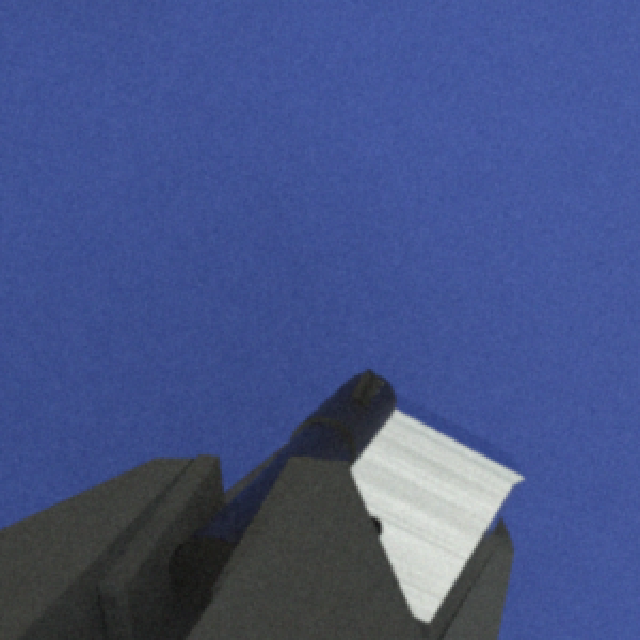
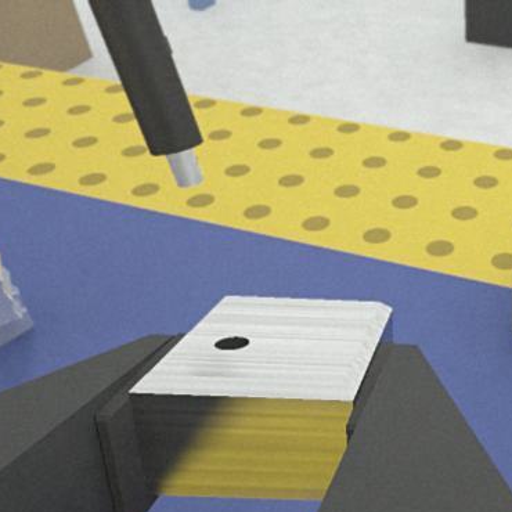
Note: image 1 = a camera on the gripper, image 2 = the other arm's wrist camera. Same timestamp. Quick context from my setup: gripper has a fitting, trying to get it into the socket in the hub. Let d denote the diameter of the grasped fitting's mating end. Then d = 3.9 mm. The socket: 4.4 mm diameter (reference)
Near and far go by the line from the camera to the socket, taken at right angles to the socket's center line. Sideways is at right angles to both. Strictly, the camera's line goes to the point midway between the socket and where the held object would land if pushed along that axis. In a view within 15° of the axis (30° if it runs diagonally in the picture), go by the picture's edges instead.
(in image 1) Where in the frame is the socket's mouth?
(369, 528)

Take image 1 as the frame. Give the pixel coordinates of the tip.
(375, 391)

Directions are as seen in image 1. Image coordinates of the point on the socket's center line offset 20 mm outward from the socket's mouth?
(374, 576)

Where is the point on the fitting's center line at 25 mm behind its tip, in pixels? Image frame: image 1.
(335, 436)

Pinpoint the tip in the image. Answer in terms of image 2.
(191, 183)

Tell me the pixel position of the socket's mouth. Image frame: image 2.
(232, 343)

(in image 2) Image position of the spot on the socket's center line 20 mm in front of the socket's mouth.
(214, 190)

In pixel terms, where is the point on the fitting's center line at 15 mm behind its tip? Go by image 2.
(151, 80)

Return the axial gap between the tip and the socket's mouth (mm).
15

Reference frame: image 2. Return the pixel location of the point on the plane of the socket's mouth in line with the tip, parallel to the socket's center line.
(204, 281)

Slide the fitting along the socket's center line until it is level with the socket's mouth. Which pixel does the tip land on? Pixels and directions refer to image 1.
(371, 368)

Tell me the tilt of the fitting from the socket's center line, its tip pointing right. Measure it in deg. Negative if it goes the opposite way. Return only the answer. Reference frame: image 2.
+13

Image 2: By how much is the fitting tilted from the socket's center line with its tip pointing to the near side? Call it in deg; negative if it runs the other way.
-1

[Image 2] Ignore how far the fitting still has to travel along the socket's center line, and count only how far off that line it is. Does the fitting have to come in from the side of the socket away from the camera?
Yes

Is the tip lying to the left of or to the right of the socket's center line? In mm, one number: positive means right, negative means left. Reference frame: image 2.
-3

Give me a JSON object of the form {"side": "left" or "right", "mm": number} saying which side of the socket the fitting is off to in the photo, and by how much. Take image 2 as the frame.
{"side": "left", "mm": 3}
